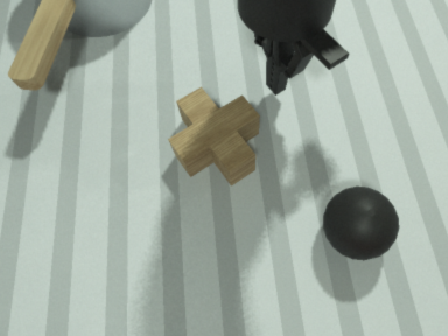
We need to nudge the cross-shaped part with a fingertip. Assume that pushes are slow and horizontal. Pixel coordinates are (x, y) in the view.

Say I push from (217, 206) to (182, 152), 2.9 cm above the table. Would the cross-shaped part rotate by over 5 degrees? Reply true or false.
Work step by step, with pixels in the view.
In the view, it goes mostly up.
The center of mass is at (216, 136). Projected to the push's height, it's at (215, 129).
The push's line passes left of the center of mass.
Pushing up, left of the center of mass, turns it clockwise.
Answer: true
